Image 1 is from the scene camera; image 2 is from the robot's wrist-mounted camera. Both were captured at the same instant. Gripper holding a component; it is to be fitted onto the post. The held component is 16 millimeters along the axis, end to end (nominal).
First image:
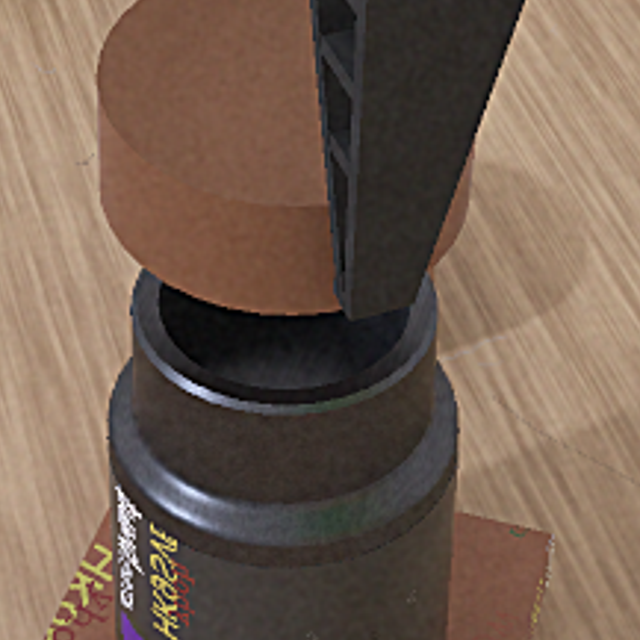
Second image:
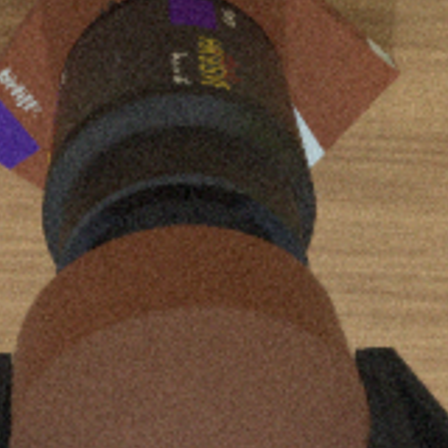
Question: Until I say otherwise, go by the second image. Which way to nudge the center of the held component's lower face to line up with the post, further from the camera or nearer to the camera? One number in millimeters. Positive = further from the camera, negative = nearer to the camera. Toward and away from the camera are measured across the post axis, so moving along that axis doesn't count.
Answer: 0.3

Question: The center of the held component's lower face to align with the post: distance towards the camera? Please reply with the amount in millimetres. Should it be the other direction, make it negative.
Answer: -0.3

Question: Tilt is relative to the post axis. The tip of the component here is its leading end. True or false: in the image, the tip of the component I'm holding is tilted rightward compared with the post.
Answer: False

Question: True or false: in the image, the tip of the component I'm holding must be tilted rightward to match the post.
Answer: True
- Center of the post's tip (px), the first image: (284, 299)
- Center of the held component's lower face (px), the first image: (284, 181)
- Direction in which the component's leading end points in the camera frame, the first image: [-0.03, 0.80, 0.59]
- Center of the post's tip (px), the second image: (182, 291)
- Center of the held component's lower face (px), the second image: (178, 365)
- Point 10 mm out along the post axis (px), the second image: (185, 335)
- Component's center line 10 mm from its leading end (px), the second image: (186, 418)
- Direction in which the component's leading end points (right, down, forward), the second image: [-0.06, -0.65, 0.75]
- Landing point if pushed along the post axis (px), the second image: (175, 290)
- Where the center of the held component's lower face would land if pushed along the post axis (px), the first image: (283, 292)
